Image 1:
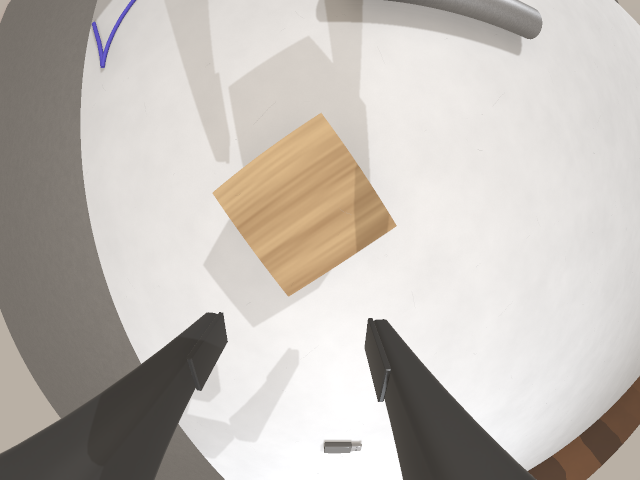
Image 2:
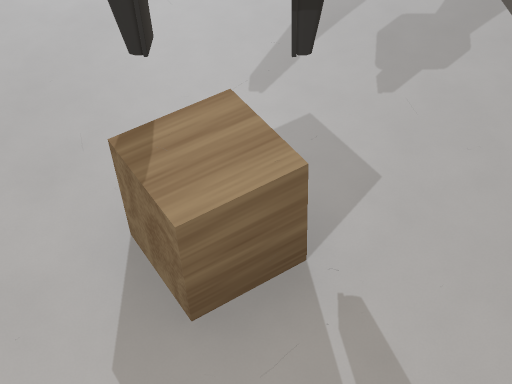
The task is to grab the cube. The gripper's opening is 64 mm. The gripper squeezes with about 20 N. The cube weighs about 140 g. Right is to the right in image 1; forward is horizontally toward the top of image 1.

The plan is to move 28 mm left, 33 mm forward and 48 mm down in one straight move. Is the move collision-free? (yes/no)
no

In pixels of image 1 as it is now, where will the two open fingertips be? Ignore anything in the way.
(204, 236) and (307, 238)

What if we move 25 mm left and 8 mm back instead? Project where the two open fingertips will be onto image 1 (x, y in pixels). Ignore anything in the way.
(183, 336) and (309, 349)

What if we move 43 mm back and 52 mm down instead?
(258, 340) and (349, 344)
